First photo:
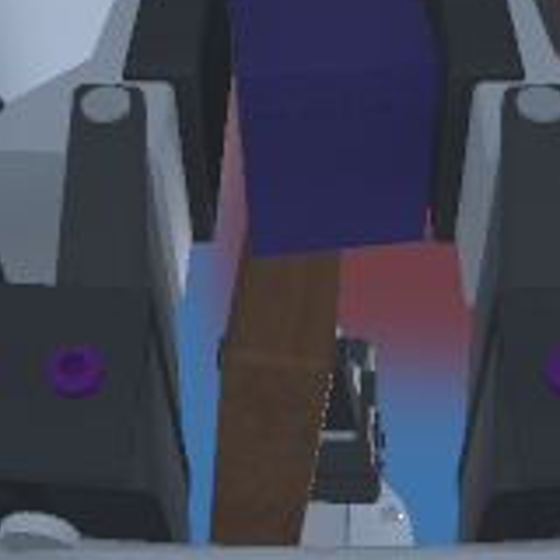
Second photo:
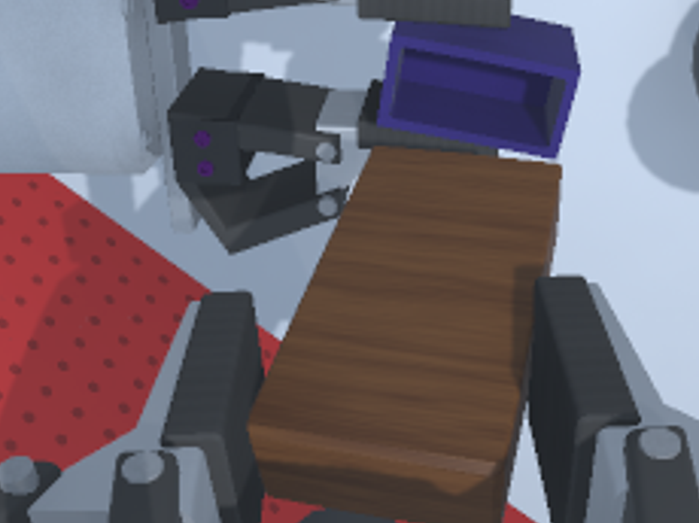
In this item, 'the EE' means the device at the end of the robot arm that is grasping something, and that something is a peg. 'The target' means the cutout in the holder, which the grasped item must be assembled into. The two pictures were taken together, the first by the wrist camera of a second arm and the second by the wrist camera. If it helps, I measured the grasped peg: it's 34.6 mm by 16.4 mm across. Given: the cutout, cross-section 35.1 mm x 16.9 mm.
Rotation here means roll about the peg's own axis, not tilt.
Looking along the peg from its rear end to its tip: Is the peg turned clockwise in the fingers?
no
